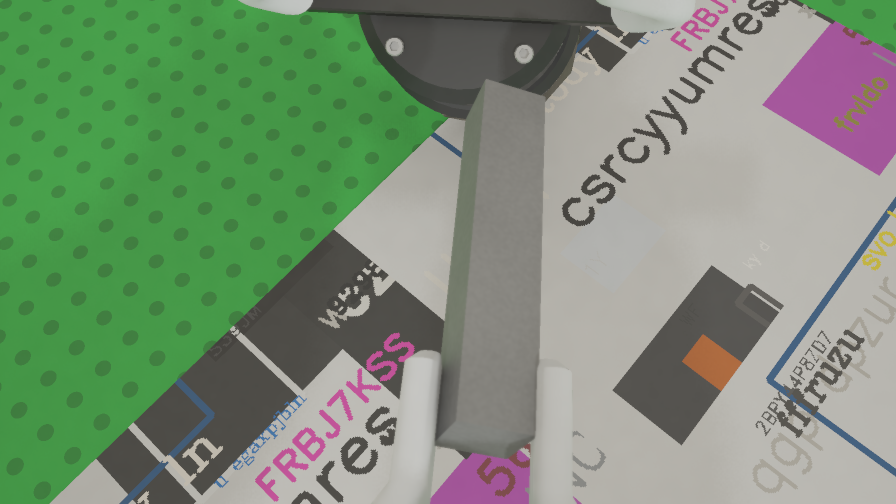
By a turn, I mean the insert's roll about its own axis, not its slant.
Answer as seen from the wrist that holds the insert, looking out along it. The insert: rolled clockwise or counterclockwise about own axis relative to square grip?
clockwise

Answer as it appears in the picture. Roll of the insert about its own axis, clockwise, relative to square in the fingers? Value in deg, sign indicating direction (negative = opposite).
19

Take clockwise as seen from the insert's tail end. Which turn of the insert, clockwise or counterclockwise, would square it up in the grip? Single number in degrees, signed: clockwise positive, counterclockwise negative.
-19
